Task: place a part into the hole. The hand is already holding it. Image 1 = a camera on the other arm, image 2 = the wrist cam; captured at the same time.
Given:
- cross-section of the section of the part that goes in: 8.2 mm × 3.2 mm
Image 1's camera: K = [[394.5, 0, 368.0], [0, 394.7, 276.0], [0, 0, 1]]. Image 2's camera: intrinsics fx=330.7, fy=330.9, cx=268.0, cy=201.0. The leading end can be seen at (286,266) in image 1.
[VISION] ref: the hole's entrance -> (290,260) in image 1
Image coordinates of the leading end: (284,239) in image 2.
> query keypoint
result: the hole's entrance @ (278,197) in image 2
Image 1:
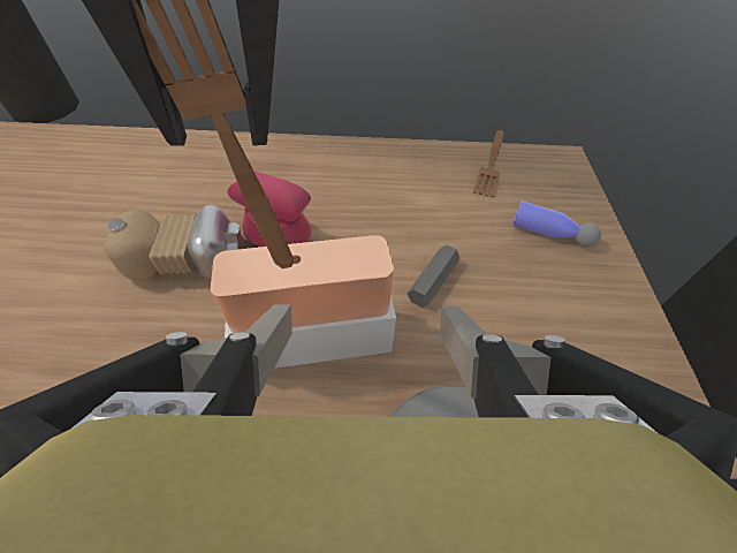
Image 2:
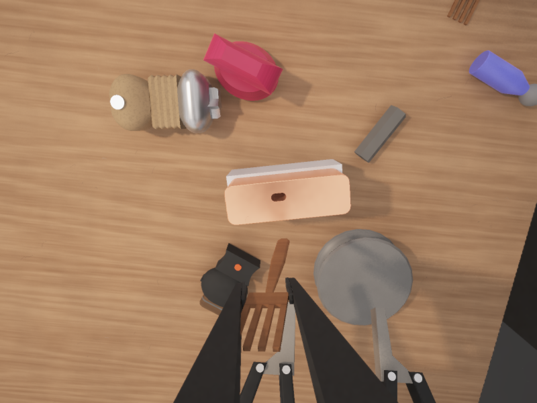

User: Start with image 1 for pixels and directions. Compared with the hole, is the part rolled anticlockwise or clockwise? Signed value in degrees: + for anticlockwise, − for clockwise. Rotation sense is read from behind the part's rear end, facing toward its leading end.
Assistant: -1
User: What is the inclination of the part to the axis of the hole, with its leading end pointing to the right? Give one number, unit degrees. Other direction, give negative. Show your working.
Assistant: Leading end at (286,266)
50 mm back along its center line: (244,172)
If it were straight, that would be at (265,169)
The difference has a component of 21.3 px to the left
At about 3.13 px/mm, that's 21.3 / 3.13 = 6.8 mm
Its rear end leans asin(6.8 / 50) = 8° that way, so its leading end points to the right
Answer: 8
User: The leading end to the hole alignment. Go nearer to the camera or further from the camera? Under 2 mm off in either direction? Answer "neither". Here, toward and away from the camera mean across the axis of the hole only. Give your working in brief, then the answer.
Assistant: Image 1: leading end at (286,266), hole at (290,260)
Image 2: leading end at (284,239), hole at (278,197)
Let g be the gap along the axis, d the offset away from image 1's camera, and s the offset to the right in image 1
s ≈ -2.2 mm
In image 1 it looks -2.4 mm out along the axis: 0.66 g + 0.75 d + 0.01 s = -2.4
In image 2 it looks 28.6 mm out along the axis: 0.22 g - 0.97 d - 0.12 s = 28.6
Solving: g = 23.5 mm, d = -23.9 mm
Answer: further
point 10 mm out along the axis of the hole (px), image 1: (287,246)
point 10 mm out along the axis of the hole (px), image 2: (278,200)
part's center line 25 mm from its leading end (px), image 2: (279,254)
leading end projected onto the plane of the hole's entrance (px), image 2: (282,228)
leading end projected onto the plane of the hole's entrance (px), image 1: (293,298)
